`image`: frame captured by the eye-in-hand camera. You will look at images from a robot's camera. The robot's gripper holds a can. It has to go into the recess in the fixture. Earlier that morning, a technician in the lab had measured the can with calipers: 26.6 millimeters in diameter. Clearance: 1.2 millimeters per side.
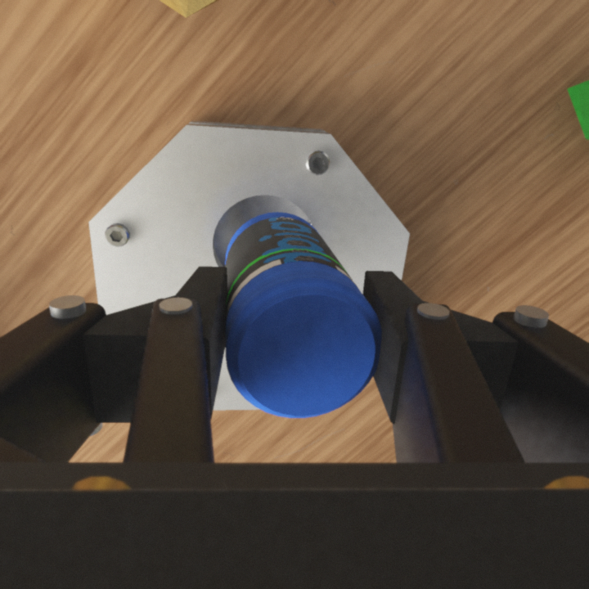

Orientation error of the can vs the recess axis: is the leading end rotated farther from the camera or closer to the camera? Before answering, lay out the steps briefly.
Leading end at (275, 259)
50 mm back along its center line: (306, 354)
If it were straight, that would be at (296, 366)
The difference has a component of 9.4 px closer to the camera
At about 5.05 px/mm, that's 9.4 / 5.05 = 1.9 mm
Its rear end leans asin(1.9 / 50) = 2° that way, so its leading end points farther from the camera
Final answer: Farther

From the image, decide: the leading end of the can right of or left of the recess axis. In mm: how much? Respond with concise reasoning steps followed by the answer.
Leading end at (275, 259), recess at (264, 246)
Gap along the axis ≈ 7.9 mm
Pushed straight in, it lands at (273, 249)
Its miss has a component of 8.4 px right
Scale that way ≈ 3.56 px/mm
Offset = 8.4 / 3.56 = 2.4 mm
Final answer: 2.4 mm right

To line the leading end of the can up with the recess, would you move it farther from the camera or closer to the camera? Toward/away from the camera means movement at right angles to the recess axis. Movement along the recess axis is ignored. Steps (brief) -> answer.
Leading end at (275, 259), recess at (264, 246)
Gap along the axis ≈ 7.9 mm
Pushed straight in, it lands at (273, 249)
Its miss has a component of 5.1 px farther from the camera
Scale that way ≈ 3.36 px/mm
Offset = 5.1 / 3.36 = 1.5 mm
Final answer: Closer

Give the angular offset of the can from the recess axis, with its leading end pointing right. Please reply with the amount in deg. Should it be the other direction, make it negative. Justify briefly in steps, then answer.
Leading end at (275, 259)
50 mm back along its center line: (306, 354)
If it were straight, that would be at (296, 366)
The difference has a component of 11.4 px right
At about 6.02 px/mm, that's 11.4 / 6.02 = 1.9 mm
Its rear end leans asin(1.9 / 50) = 2° that way, so its leading end points left
Final answer: -2
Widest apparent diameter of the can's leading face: 85 px
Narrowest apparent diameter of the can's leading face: 80 px
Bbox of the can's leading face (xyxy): [233, 218, 317, 298]
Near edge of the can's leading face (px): (269, 218)
